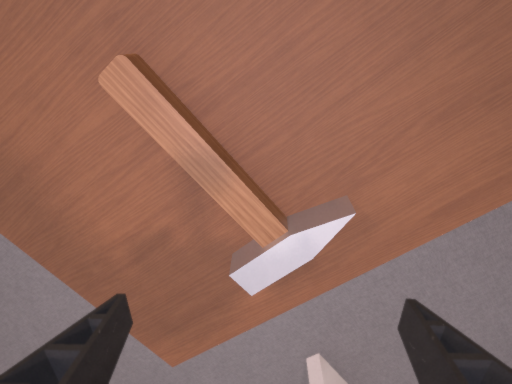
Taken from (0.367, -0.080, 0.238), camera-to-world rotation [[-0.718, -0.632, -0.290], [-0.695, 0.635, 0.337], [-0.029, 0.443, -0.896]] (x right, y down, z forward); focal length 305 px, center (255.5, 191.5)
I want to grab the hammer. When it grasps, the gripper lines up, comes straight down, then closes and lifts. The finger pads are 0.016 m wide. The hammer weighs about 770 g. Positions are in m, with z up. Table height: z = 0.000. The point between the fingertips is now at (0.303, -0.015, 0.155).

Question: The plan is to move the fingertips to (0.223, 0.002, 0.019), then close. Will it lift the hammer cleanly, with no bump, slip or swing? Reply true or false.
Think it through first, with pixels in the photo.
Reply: Open fingertips: (257, 244) and (375, 245)
Their height above the table: 0.019 m
Way in: a finger hits the hammer at (255, 260).
Answer: false
